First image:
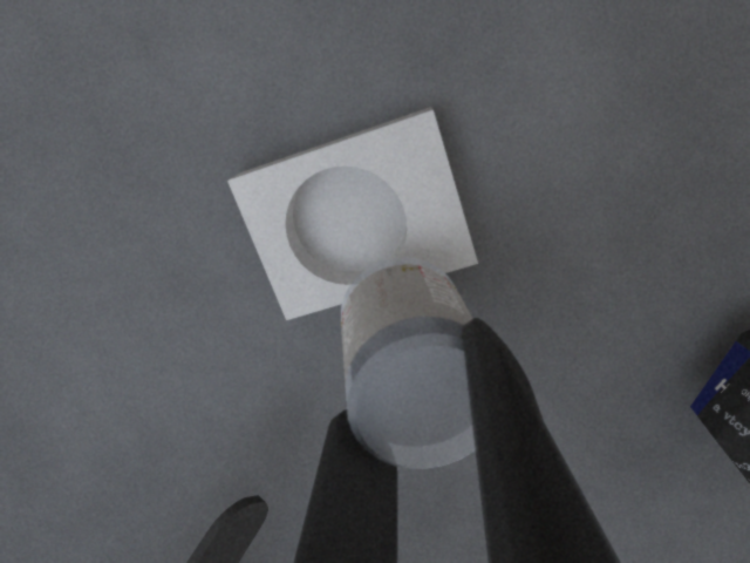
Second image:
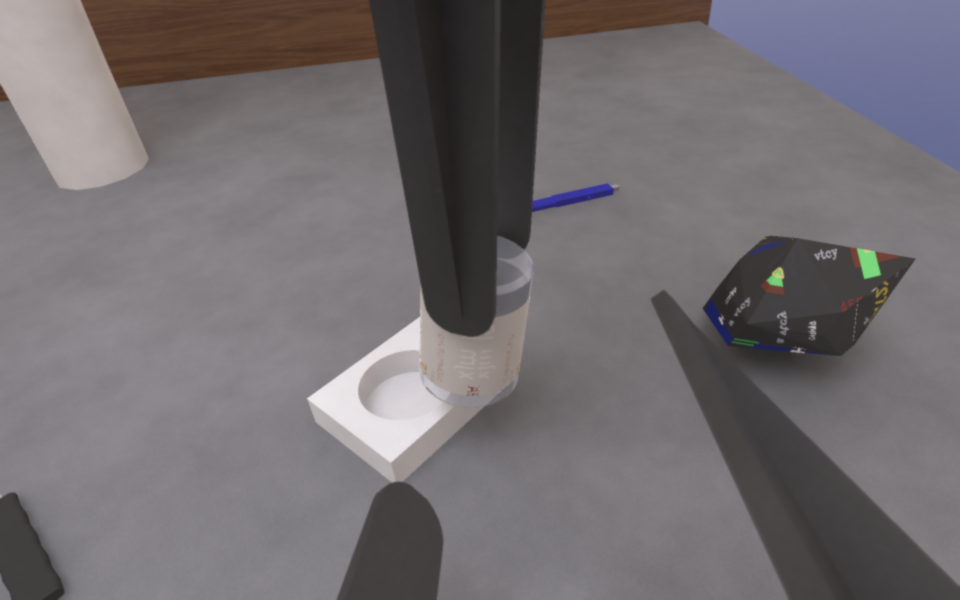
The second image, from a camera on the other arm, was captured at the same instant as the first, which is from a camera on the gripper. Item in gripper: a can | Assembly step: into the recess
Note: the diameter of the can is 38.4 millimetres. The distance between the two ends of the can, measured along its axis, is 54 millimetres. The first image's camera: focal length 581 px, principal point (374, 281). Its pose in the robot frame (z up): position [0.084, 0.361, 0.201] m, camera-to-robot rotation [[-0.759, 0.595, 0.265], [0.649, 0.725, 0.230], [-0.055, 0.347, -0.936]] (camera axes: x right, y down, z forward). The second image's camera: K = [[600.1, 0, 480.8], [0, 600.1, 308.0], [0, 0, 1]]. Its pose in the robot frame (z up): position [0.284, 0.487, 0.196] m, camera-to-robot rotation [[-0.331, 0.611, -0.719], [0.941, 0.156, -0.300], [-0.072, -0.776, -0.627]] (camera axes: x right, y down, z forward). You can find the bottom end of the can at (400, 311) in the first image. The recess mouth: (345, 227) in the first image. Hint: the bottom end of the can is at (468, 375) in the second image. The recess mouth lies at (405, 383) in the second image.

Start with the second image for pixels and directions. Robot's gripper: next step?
Swing the can's back end 8° left, pivoting on its leading end. Move the can 26 mm left and 16 mm away from the camera. Then slide it straight in.
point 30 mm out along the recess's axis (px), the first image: (335, 255)
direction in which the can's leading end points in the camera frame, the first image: [-0.08, -0.38, 0.92]
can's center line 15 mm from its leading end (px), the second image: (471, 345)
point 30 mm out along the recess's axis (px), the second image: (394, 329)
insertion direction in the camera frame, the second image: [0.07, 0.78, 0.63]
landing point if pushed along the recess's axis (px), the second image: (471, 399)
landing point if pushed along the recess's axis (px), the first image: (400, 295)
